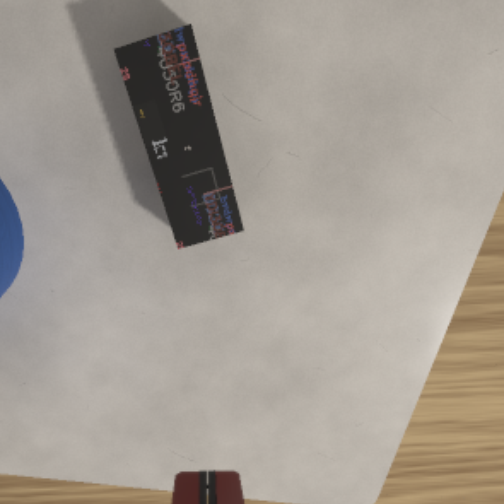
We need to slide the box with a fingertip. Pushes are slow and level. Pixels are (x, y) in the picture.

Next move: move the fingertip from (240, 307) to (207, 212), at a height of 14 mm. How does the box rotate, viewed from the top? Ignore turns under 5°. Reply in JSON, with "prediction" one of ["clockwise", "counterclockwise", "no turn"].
{"prediction": "no turn"}
